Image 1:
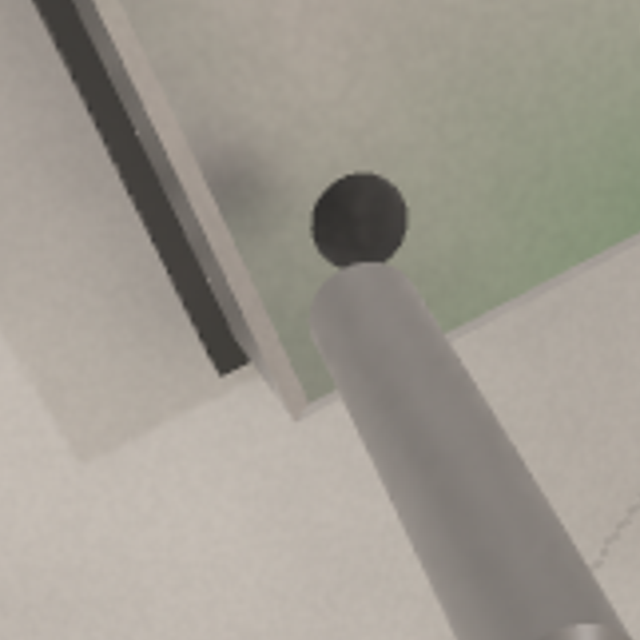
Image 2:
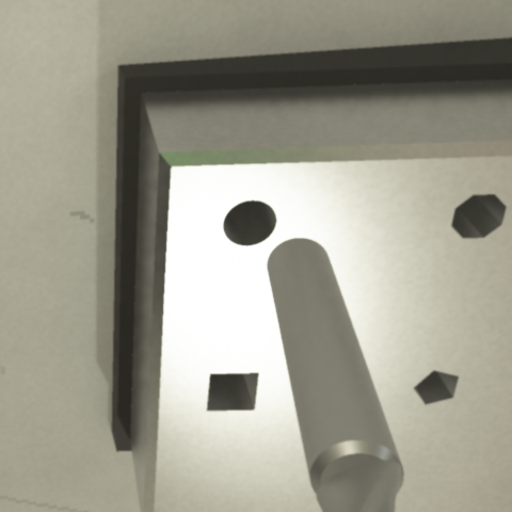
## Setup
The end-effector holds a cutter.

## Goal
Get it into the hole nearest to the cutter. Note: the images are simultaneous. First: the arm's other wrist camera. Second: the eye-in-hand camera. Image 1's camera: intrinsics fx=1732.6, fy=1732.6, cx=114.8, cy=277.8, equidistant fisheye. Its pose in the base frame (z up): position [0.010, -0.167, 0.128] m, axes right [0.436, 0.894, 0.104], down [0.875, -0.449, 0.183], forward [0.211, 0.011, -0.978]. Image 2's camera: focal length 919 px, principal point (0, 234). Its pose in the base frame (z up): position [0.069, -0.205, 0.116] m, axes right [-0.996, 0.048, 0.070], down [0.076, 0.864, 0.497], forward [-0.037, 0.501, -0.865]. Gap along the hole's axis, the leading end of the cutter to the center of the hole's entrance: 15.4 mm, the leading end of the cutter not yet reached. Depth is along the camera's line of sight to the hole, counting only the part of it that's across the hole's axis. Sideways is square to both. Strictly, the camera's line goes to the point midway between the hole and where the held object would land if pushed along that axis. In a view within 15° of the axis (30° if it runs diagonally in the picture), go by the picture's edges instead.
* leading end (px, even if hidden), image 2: (297, 262)
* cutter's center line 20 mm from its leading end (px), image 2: (328, 374)
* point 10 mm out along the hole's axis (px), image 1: (409, 264)
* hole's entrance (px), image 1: (359, 222)
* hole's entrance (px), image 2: (249, 223)
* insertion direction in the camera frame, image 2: [0.02, -0.50, 0.86]
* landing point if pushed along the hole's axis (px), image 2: (262, 190)
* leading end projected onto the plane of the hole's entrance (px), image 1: (292, 238)

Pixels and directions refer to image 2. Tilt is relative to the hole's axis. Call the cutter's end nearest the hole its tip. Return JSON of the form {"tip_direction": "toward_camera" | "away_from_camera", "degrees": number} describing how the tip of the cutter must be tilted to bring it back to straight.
{"tip_direction": "toward_camera", "degrees": 8}

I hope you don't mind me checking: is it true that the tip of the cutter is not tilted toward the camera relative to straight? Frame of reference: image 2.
Yes

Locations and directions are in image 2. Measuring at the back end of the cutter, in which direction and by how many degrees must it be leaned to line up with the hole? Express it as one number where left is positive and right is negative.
-5°

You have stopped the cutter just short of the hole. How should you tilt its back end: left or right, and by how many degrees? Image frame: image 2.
Right, 5°
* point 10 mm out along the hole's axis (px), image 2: (269, 269)

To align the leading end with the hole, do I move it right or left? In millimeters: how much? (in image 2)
2.8 mm left

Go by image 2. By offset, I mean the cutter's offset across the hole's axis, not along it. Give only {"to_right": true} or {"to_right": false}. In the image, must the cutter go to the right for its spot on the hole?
{"to_right": false}

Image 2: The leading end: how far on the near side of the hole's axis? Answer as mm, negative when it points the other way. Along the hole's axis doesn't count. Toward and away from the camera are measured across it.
3.4

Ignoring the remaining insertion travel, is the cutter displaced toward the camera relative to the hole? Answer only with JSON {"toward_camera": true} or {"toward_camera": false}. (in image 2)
{"toward_camera": true}
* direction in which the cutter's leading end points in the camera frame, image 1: [-0.12, -0.42, 0.90]
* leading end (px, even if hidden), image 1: (361, 309)
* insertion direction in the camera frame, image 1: [-0.14, -0.26, 0.95]

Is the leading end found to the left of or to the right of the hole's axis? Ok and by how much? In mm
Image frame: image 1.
4.3 mm left

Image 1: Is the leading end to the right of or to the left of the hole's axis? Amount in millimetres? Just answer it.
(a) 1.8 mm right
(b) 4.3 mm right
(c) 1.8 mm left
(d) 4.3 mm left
d
